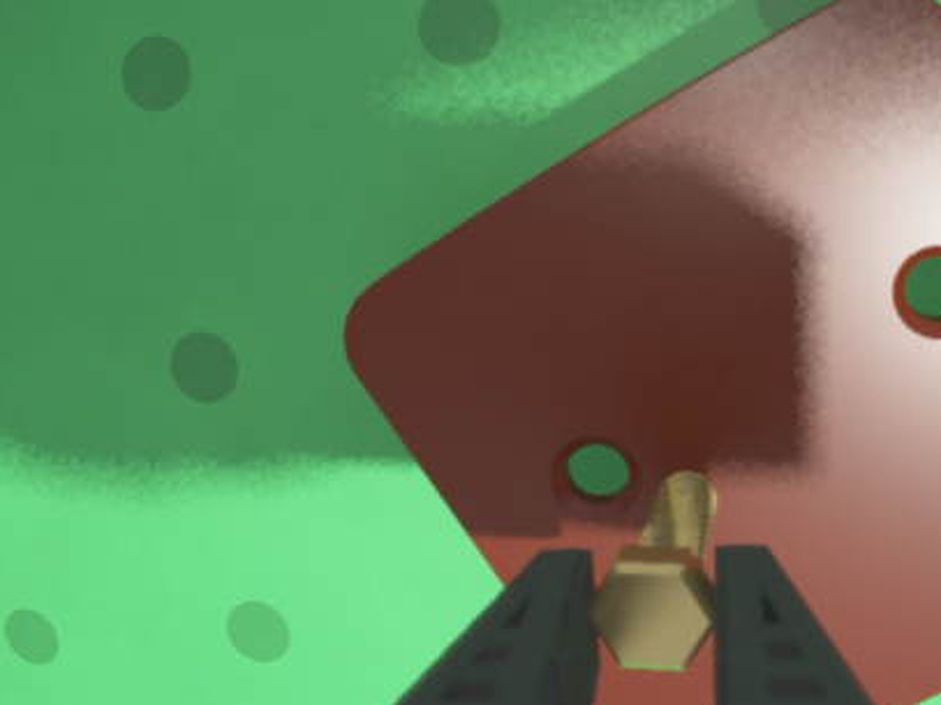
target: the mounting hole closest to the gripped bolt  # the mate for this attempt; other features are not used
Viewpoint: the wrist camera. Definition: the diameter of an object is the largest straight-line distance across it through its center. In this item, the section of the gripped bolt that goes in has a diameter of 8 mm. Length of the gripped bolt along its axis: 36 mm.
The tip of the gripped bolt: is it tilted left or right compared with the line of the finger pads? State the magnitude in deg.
right, 5°

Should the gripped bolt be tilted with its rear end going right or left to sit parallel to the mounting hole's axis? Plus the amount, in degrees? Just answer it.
right, 4°

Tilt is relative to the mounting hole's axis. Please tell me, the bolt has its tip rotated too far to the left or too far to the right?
Too far to the right.
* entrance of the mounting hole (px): (595, 480)
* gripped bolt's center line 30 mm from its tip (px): (657, 597)
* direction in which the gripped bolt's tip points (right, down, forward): [0.19, -0.45, 0.87]
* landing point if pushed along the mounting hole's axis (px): (688, 494)
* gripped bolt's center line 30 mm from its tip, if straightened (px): (676, 599)
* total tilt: 4°
